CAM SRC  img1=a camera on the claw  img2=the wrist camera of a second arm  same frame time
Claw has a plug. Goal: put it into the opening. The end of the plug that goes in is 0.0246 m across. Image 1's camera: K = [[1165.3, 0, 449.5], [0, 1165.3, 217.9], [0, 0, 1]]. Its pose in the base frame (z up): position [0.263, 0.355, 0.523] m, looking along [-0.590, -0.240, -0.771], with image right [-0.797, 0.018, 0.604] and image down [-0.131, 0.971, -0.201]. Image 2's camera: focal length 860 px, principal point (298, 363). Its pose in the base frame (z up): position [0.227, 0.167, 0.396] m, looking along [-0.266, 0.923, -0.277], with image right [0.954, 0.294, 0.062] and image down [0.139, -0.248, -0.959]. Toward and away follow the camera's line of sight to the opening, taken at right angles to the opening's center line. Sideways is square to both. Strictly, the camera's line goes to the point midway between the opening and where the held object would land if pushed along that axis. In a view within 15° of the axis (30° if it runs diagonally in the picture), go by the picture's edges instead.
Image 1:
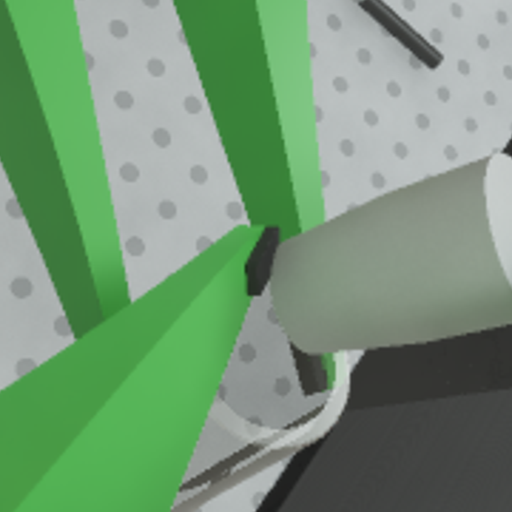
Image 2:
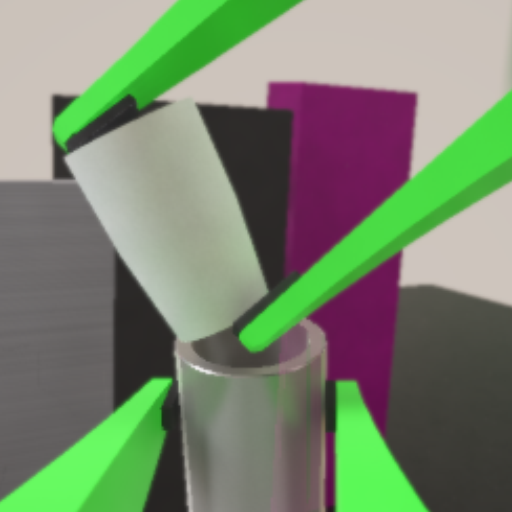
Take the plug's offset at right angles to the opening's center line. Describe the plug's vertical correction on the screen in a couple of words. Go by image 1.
Move it down
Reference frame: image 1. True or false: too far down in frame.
False
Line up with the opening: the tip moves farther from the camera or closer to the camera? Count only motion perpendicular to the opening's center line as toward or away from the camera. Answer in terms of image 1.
Closer
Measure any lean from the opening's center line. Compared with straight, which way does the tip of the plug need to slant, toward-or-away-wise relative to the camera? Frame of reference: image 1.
Away from the camera
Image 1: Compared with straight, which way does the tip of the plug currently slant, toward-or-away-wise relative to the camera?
Toward the camera
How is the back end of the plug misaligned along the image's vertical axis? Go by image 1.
Tilted down
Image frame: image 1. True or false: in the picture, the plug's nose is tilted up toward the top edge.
True
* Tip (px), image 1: (302, 296)
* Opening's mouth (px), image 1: (271, 357)
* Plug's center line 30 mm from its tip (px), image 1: (464, 250)
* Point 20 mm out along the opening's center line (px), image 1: (333, 314)
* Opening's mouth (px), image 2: (250, 339)
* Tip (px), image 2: (225, 318)
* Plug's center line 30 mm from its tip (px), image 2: (153, 177)
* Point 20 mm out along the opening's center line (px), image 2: (247, 249)
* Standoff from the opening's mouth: 8.2 mm
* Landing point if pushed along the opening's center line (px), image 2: (227, 354)
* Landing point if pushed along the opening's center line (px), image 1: (278, 314)
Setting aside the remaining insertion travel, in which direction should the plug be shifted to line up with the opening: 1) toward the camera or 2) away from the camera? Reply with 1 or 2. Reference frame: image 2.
2
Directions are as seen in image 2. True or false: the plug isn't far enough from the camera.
True
